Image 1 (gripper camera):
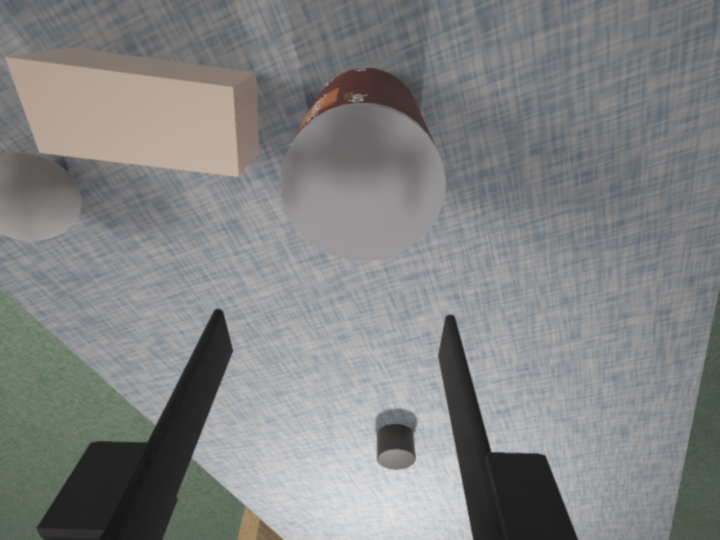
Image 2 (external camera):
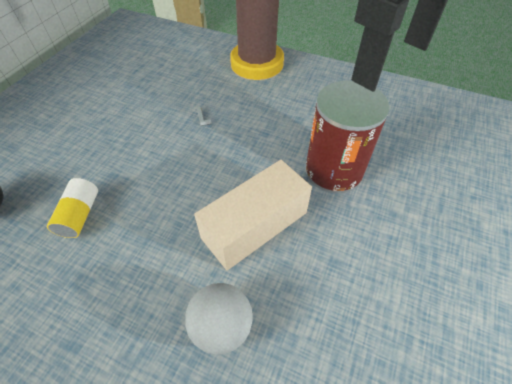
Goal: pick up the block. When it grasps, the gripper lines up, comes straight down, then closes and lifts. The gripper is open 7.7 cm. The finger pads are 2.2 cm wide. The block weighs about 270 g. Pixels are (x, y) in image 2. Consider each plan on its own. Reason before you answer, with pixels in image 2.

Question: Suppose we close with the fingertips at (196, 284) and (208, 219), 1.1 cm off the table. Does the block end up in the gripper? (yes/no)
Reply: Way in: clear.
The fingers overlap it by 4.0 cm from their tips.
They meet a corner or a slope.
That's too steep for friction to hold.
Answer: no

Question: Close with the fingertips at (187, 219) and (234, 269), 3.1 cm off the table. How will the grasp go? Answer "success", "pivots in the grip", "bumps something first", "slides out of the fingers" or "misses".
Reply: Way in: clear.
The fingers overlap it by 2.0 cm from their tips.
Width at the pads: 4.9 cm
Once gripped, the pads press on it head-on.
Weight: about 270 g
Center of mass: (254, 213), 5.6 cm horizontally from the middle of where it's gripped
The pads can hold that.
Answer: success

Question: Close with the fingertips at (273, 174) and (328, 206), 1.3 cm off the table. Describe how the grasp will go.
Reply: Way in: clear.
The fingers overlap it by 3.8 cm from their tips.
They meet a corner or a slope.
That's too steep for friction to hold.
Answer: It slips out as the fingers close.

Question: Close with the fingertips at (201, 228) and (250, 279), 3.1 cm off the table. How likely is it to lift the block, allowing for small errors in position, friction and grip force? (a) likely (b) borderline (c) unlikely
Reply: Way in: a finger hits the block at (205, 211).
Answer: c

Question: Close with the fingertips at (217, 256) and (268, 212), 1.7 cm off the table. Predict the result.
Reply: Way in: a finger hits the block at (277, 199).
Answer: A finger hits the block on the way in.

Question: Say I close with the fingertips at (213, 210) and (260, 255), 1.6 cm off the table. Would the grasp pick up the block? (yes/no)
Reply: Way in: clear.
The fingers overlap it by 3.5 cm from their tips.
Width at the pads: 5.1 cm
Once gripped, the pads press on it head-on.
Weight: about 270 g
Center of mass: (254, 213), 2.8 cm horizontally from the middle of where it's gripped
The pads can hold that.
Answer: yes

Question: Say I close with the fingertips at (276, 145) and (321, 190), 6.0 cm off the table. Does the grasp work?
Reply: Way in: clear.
Between the pads: nothing. They close 0.9 cm short of it.
Answer: No
